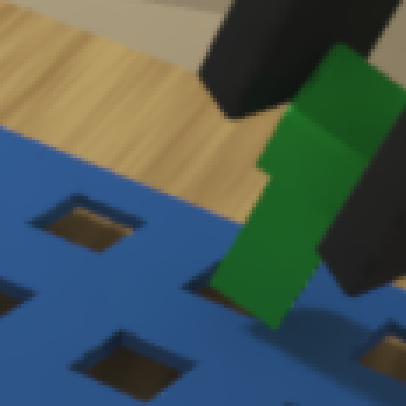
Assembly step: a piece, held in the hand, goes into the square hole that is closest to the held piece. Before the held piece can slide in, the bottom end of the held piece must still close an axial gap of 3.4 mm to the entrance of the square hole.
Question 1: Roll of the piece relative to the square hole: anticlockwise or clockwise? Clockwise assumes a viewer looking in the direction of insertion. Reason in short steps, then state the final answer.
Across its bottom, its midline runs from (230, 265) to (286, 304)
Matched to the square hole, that would run from (233, 262) to (284, 307)
So it's rolled about 9° anticlockwise
So: Anticlockwise
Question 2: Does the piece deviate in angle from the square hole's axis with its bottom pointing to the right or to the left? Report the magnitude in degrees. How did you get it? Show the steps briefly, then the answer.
Bottom at (258, 284)
30 mm back along its center line: (332, 162)
If it were straight, that would be at (279, 97)
The difference has a component of 59.1 px to the right
At about 7.18 px/mm, that's 59.1 / 7.18 = 8.2 mm
Its top leans asin(8.2 / 30) = 16° that way, so its bottom points to the left
So: Left, 16°
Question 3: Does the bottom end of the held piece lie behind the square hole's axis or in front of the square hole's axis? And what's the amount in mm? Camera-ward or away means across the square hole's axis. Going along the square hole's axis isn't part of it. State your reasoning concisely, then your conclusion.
Bottom at (258, 284), square hole at (243, 286)
Gap along the axis ≈ 3.4 mm
Pushed straight in, it lands at (256, 304)
Its miss has a component of 17.3 px toward the viewer
Scale that way ≈ 3.41 px/mm
Offset = 17.3 / 3.41 = 5.1 mm
So: In front, 5.1 mm
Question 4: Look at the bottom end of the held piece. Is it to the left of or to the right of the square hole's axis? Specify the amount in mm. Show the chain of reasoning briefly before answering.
Bottom at (258, 284), square hole at (243, 286)
Gap along the axis ≈ 3.4 mm
Pushed straight in, it lands at (256, 304)
Its miss has a component of 15.2 px to the right
Scale that way ≈ 6.58 px/mm
Offset = 15.2 / 6.58 = 2.3 mm
So: Right, 2.3 mm
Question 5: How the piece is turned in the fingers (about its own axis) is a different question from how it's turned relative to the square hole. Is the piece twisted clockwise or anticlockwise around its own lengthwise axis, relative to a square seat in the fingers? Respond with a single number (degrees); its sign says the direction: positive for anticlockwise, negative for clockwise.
27
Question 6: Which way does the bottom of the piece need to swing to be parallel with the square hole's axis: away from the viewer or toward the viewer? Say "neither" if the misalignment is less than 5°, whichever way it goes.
Toward
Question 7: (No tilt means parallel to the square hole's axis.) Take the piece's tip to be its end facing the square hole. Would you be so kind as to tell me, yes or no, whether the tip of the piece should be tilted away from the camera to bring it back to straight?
No
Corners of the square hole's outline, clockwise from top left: (181, 287), (230, 253), (304, 284), (256, 319)
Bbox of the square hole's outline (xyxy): [181, 253, 304, 319]
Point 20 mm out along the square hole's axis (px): (255, 165)
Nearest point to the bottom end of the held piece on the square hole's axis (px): (245, 266)
